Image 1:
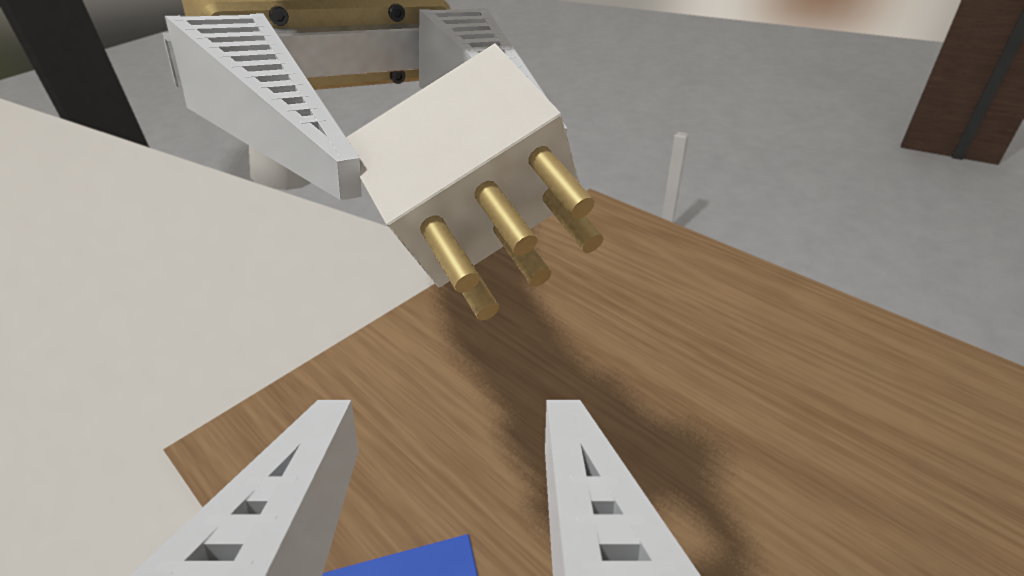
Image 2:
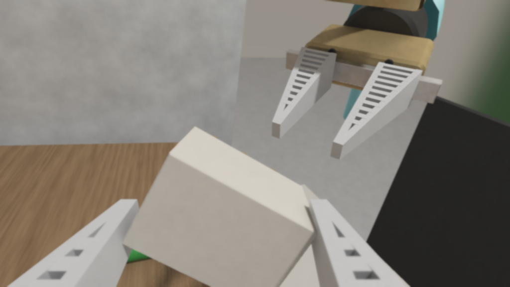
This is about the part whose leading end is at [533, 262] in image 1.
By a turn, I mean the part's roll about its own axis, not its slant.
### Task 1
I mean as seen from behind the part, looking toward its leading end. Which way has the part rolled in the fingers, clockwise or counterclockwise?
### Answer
clockwise
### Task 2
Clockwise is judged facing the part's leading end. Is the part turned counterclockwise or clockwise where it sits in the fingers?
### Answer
counterclockwise
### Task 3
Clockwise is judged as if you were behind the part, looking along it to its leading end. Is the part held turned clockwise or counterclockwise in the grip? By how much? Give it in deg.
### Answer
30° clockwise
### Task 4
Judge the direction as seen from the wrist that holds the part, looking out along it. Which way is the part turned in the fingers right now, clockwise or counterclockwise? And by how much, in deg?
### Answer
30° clockwise
